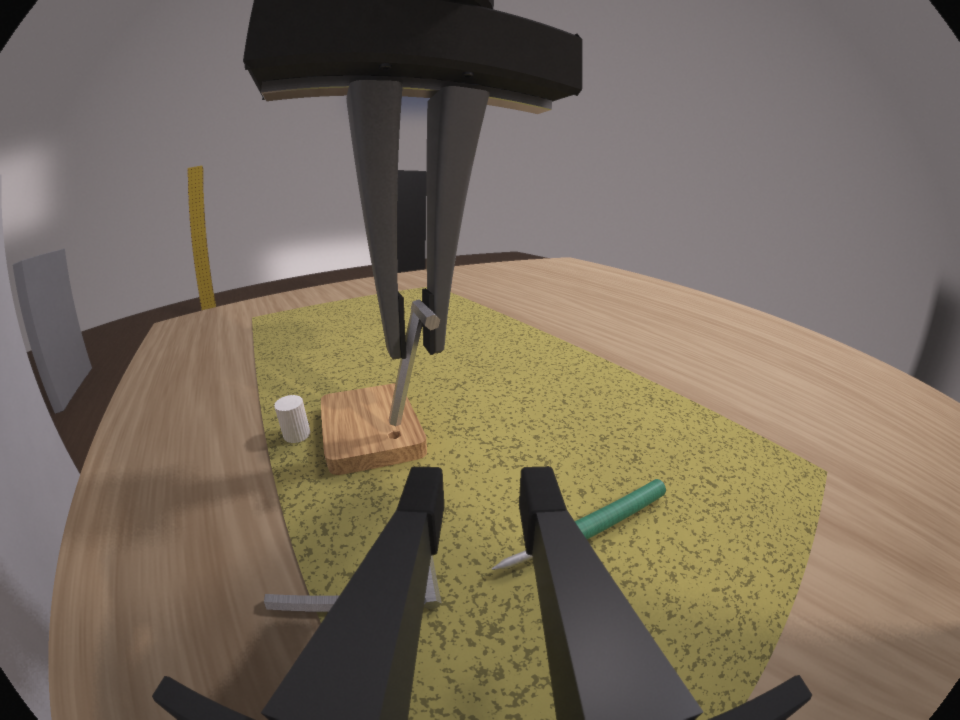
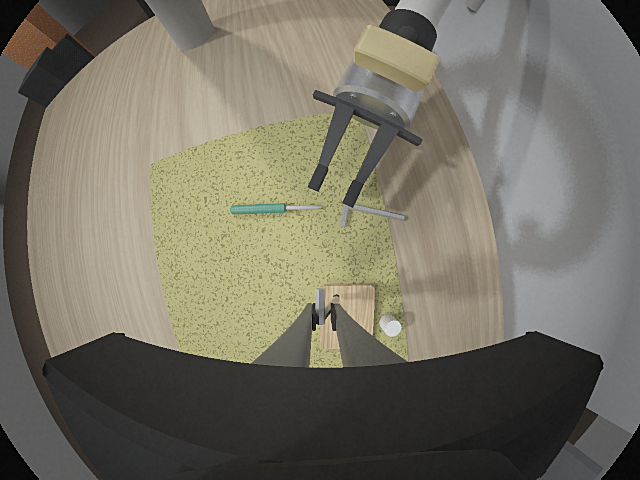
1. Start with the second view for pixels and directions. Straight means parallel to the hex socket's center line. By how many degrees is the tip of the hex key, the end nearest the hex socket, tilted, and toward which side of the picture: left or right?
15° to the right
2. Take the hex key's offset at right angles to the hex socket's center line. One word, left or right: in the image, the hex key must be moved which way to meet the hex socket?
right
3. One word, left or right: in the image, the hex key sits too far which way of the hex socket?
left
